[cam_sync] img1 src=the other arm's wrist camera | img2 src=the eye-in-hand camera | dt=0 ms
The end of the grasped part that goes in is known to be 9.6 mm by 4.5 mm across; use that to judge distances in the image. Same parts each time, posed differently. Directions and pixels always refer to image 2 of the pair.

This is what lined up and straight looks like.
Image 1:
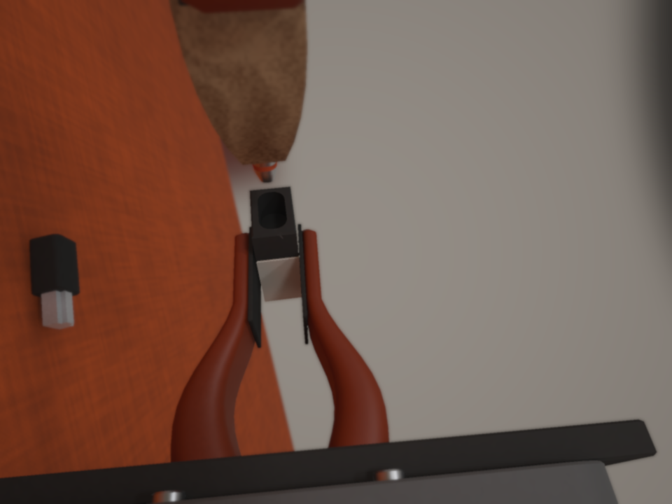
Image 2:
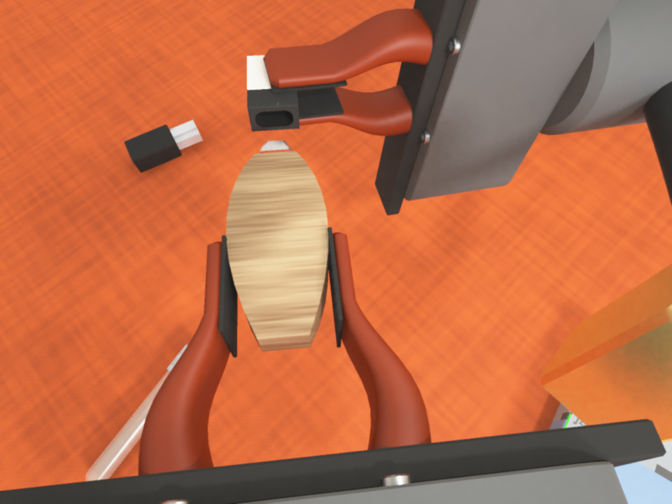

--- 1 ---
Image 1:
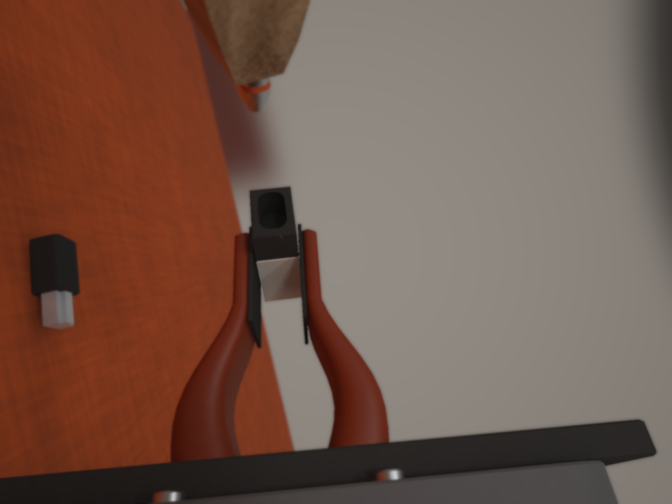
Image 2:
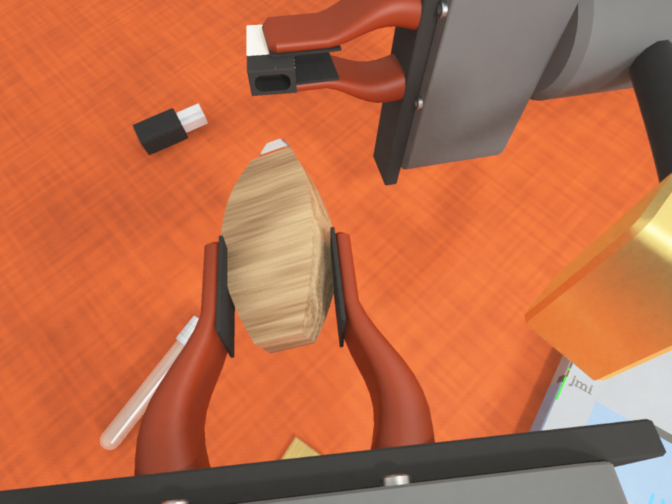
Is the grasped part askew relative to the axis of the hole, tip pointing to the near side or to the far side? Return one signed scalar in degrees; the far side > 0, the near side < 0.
0

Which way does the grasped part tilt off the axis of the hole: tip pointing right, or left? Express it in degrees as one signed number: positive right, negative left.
0

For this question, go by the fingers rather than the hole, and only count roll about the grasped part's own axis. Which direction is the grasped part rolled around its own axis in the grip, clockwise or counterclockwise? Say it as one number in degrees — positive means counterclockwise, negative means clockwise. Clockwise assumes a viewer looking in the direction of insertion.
21
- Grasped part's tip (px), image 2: (275, 144)
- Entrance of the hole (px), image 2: (272, 83)
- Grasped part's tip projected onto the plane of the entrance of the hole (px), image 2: (272, 84)
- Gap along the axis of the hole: 25.4 mm

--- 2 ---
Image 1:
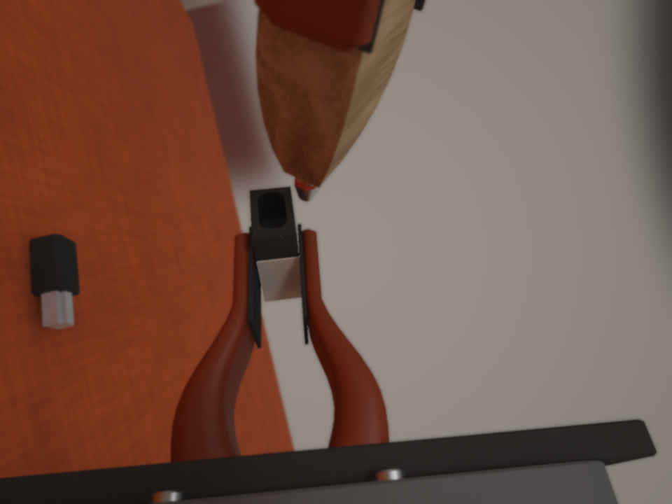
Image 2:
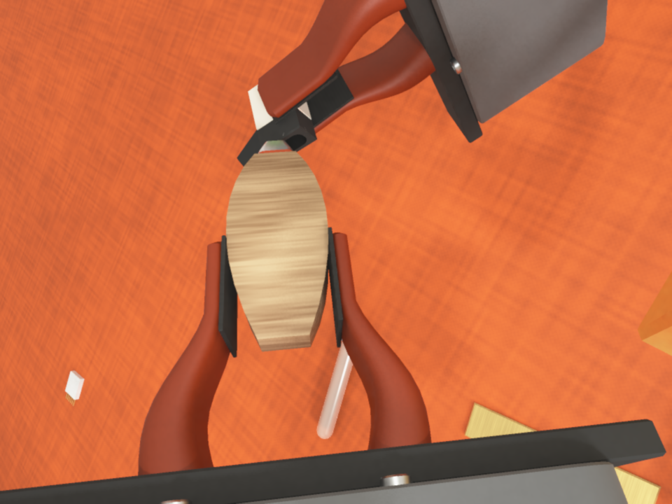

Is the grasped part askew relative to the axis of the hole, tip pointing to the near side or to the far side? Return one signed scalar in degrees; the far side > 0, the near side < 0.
8

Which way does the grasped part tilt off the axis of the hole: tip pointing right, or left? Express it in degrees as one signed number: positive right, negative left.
8

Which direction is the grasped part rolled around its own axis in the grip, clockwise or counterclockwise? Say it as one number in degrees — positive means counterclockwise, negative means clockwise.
0
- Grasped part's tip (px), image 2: (275, 144)
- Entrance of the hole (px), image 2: (289, 145)
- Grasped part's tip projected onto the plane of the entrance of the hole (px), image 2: (273, 133)
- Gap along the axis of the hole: 3.8 mm
